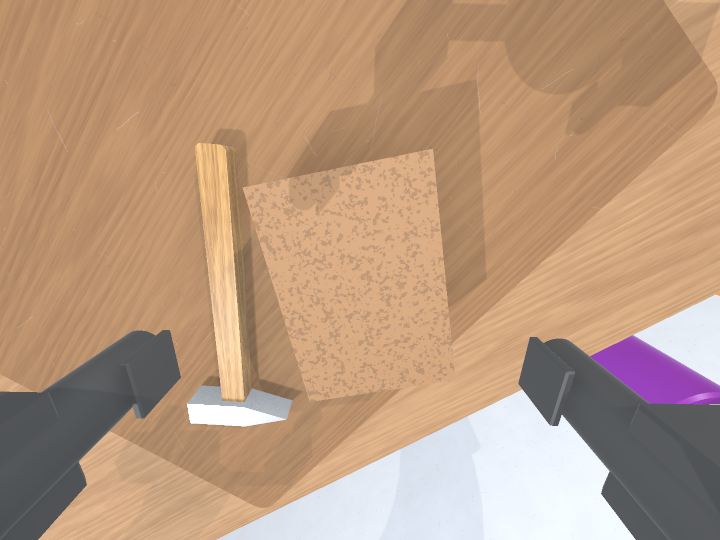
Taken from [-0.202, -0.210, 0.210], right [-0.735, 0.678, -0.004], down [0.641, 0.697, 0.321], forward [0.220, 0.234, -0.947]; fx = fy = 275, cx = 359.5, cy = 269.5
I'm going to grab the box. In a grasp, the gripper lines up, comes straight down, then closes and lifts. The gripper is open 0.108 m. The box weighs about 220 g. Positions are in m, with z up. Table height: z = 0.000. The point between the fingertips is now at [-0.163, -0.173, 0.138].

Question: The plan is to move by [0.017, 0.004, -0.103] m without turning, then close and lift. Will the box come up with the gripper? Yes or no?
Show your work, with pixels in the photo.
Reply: Open fingertips: [263, 279] and [421, 282]
Their height above the table: 0.034 m
Way in: a finger hits the box at [435, 301].
Answer: No
